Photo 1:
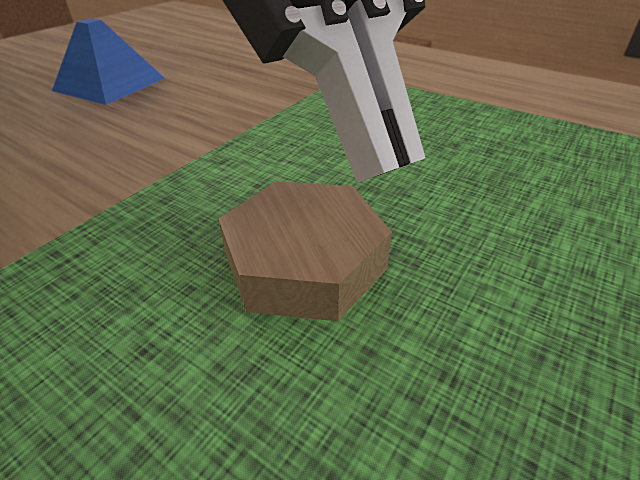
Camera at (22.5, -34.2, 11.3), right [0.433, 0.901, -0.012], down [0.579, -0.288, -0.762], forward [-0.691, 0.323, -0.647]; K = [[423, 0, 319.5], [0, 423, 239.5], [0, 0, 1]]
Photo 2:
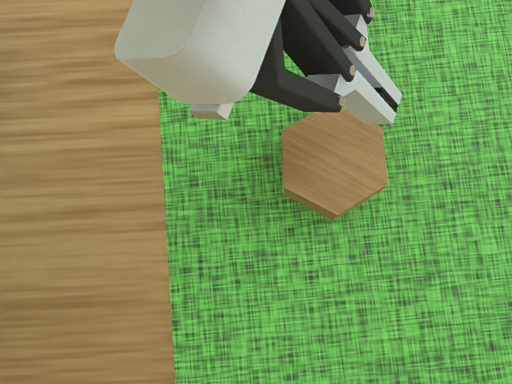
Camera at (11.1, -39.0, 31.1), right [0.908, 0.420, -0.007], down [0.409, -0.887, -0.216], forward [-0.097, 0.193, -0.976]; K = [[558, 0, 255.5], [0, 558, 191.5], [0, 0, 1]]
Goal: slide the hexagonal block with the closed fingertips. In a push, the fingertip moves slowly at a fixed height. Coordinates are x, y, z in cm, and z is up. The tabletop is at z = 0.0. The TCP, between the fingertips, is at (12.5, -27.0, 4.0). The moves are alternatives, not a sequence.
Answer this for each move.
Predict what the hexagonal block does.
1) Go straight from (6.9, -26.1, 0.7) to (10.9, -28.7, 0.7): It slides, and turns clockwise by about 10° (seen from above).
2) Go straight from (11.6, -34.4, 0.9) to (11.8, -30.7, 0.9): It slides, and turns counterclockwise by about 5° (seen from above).
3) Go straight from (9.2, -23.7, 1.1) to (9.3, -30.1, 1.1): It slides, and turns counterclockwise by about 40° (seen from above).
